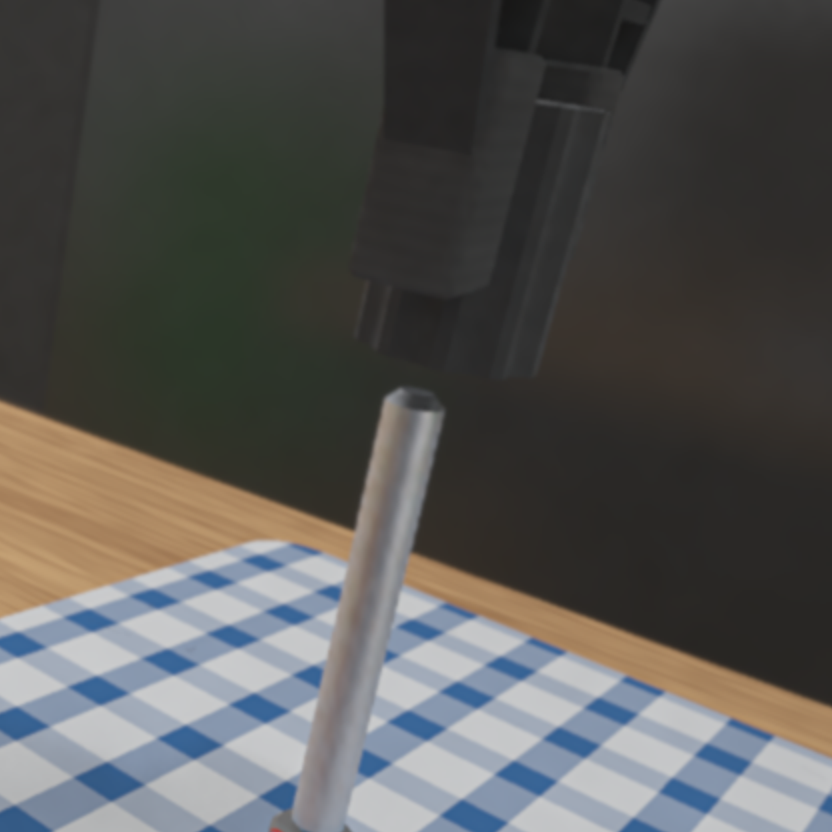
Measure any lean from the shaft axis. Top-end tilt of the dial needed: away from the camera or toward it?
The top end needs tilting 3° away from the camera.

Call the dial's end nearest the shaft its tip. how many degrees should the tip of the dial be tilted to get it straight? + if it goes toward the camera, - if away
+3°

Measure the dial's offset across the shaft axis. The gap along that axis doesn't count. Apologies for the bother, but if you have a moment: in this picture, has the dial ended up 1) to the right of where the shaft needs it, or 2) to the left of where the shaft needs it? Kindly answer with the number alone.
1
